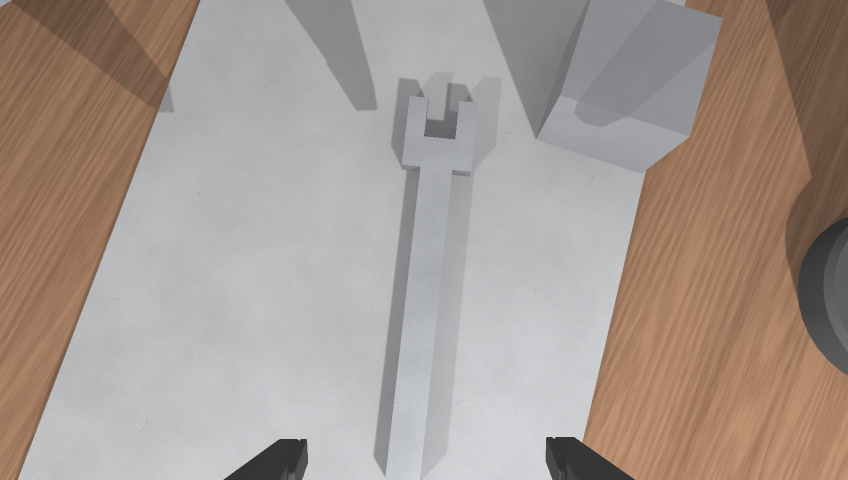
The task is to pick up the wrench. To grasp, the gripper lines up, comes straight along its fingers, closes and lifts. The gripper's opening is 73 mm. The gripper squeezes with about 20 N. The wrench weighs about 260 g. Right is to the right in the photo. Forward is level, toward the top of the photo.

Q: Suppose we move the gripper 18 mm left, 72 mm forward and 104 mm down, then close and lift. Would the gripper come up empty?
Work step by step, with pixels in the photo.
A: Open fingertips: (317, 260) and (463, 259)
Their height above the table: 3 mm
Way in: clear.
The fingers overlap it by 8 mm from their tips.
Width at the pads: 15 mm
Once gripped, the pads press on it head-on.
Weight: about 260 g
Center of mass: (425, 267)
The pads can hold that.
Answer: No.

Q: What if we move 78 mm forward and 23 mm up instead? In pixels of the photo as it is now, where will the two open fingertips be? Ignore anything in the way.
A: (300, 185) and (552, 183)

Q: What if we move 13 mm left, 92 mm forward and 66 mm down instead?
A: (314, 205) and (479, 204)
